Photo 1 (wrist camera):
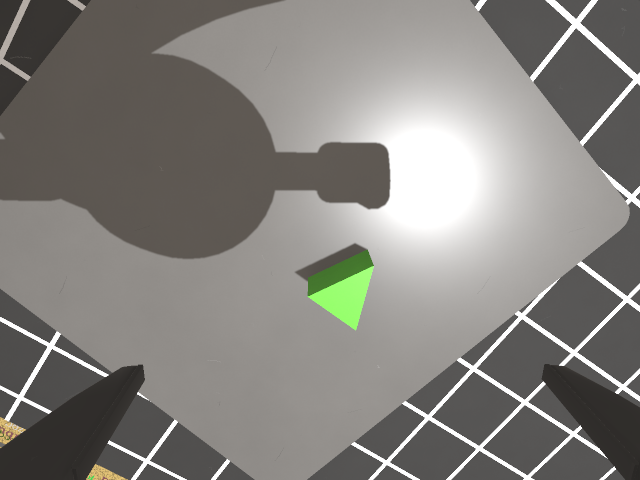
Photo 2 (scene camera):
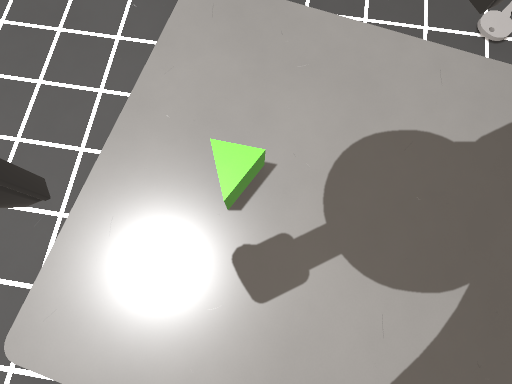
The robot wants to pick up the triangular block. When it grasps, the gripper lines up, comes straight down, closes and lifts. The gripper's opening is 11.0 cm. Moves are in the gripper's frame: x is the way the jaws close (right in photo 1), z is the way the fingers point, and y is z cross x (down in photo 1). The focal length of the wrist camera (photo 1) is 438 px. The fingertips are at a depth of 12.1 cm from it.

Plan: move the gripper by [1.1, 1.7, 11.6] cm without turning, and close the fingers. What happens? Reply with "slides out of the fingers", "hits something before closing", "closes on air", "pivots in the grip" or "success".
success

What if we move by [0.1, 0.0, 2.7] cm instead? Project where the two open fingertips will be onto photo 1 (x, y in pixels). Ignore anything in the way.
[176, 324] and [504, 324]

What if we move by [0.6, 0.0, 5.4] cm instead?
[209, 291] and [489, 291]
